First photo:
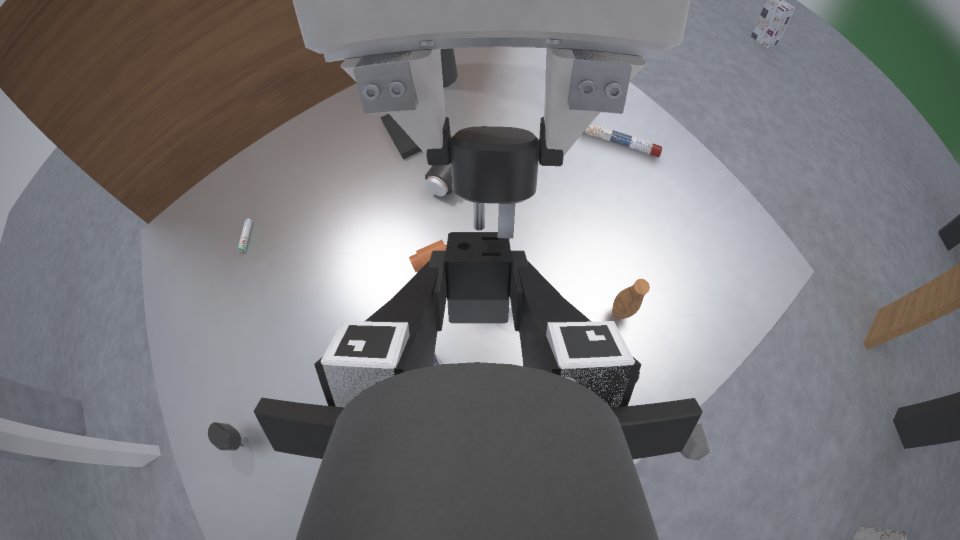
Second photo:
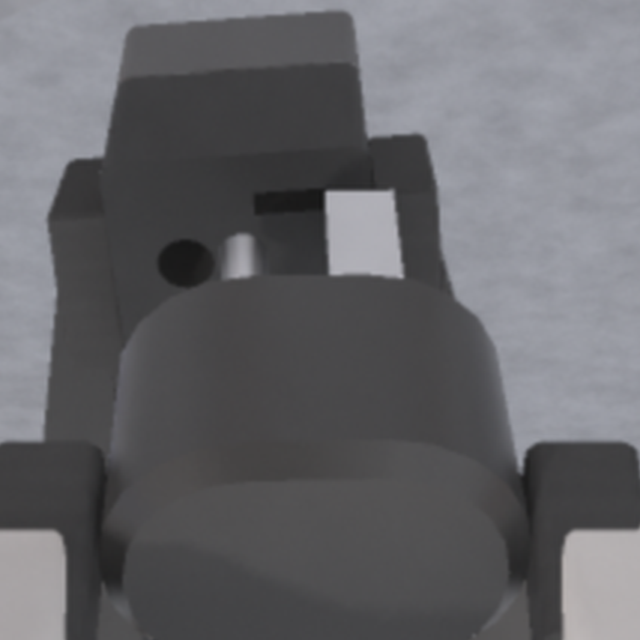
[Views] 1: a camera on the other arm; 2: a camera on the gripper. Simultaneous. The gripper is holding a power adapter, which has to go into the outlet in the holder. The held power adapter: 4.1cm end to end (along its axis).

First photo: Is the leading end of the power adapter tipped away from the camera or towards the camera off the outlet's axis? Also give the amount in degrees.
Away, 4.2°

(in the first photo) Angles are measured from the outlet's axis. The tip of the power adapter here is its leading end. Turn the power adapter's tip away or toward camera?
toward

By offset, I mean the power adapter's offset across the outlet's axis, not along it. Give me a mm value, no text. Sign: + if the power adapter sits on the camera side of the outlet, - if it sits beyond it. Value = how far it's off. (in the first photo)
-4.4

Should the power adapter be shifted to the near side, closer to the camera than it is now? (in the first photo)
Yes

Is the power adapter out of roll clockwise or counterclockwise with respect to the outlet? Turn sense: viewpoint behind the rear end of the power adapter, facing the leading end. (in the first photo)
Clockwise

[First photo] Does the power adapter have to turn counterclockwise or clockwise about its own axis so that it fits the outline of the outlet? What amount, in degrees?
Counterclockwise, 4.1°

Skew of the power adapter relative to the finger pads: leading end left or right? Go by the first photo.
Left

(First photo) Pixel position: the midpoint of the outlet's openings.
[478, 246]

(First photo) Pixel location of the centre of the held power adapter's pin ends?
[493, 228]

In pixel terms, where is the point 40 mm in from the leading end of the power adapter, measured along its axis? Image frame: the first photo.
[495, 136]

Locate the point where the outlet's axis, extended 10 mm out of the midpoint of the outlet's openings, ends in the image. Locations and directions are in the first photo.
[478, 224]

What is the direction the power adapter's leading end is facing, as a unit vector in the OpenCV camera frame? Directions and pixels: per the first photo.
[0.00, 0.78, 0.63]

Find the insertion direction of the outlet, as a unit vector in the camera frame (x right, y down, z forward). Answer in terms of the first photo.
[0.00, 0.82, 0.57]

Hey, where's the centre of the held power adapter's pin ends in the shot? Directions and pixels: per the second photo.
[304, 250]

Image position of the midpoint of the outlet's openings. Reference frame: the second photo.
[244, 259]

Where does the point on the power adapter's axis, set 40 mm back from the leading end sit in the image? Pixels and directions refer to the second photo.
[316, 570]

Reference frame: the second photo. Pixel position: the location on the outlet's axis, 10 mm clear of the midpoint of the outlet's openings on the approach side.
[243, 316]

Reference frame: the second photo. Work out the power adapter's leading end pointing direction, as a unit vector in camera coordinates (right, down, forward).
[-0.03, -0.53, 0.85]

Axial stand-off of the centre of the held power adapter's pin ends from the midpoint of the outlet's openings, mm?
5.9 mm

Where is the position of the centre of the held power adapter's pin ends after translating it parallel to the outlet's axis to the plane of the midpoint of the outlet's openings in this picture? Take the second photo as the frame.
[303, 218]

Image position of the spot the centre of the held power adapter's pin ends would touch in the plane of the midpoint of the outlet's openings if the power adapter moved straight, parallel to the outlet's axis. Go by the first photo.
[493, 240]

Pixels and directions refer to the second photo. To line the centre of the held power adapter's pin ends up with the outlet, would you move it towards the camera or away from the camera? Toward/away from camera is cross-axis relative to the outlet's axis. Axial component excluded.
Away

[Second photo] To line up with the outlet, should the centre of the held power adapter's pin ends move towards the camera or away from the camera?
Away
